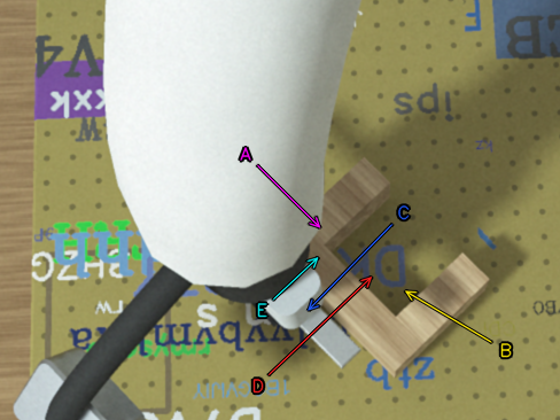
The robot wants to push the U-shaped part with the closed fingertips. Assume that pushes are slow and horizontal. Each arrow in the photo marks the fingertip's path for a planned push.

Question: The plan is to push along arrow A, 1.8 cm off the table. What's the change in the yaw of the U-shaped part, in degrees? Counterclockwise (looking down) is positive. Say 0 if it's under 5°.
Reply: 0
